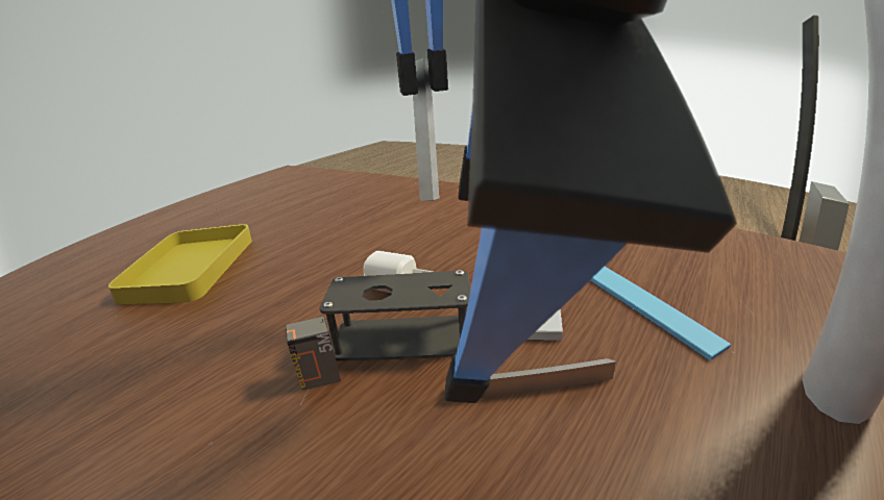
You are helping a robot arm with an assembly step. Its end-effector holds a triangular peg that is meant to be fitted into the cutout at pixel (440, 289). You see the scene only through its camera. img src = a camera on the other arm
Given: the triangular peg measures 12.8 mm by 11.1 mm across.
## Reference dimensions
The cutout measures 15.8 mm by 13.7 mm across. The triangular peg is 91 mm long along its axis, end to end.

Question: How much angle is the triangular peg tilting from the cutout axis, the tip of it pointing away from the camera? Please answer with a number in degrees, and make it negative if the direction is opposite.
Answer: -13

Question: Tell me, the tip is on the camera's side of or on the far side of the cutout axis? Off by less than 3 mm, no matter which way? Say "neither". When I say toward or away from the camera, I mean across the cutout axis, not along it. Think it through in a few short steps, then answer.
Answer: Tip at (431, 200), cutout at (440, 289)
Gap along the axis ≈ 43.7 mm
Pushed straight in, it lands at (435, 262)
Its miss has a component of 27.0 px away from the camera
Scale that way ≈ 0.72 px/mm
Offset = 27.0 / 0.72 = 37.5 mm
=> far side

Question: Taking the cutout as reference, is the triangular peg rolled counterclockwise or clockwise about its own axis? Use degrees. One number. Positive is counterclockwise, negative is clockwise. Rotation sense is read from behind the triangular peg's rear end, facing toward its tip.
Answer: 15
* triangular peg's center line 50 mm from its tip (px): (425, 122)
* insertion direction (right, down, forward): [0.07, 0.91, 0.40]
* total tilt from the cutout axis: 13°
